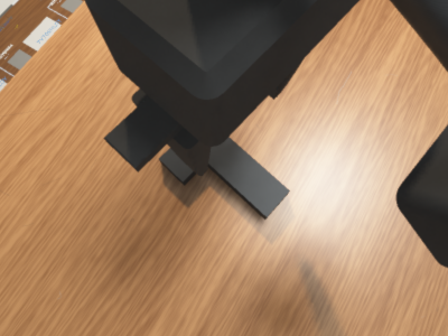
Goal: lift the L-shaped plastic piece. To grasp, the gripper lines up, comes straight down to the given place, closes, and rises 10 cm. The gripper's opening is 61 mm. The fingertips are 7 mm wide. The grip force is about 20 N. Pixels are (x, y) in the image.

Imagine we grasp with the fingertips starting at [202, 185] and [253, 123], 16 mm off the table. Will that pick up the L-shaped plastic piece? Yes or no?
No
